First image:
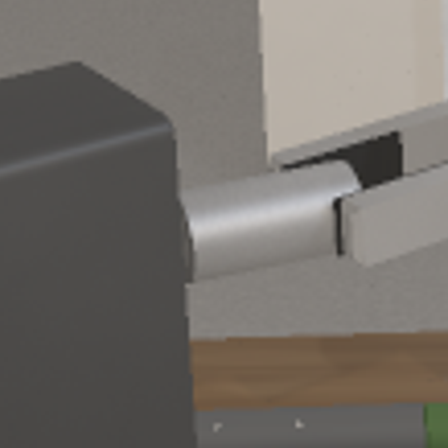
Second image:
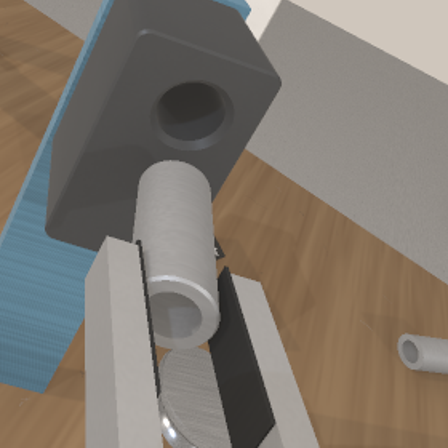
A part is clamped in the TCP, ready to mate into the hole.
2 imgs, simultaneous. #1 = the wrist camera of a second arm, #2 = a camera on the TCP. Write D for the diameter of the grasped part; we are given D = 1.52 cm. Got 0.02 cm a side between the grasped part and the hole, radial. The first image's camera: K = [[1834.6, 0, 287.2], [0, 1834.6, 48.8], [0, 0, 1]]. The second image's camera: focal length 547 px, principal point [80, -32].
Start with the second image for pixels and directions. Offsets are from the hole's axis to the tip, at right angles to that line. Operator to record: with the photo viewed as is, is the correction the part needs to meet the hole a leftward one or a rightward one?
Rightward
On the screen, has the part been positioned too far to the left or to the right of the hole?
It has been positioned too far to the left.
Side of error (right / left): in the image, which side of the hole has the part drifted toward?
Left
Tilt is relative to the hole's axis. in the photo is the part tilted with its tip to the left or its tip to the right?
right
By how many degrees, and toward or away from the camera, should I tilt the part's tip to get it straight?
5.8 degrees, toward the camera.
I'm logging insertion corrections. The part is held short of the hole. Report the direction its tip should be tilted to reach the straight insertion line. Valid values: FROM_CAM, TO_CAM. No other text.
TO_CAM
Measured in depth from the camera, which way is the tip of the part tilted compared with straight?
Away from the camera
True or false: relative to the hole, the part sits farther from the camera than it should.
True
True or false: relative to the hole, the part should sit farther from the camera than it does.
False
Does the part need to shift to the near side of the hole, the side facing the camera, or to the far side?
near
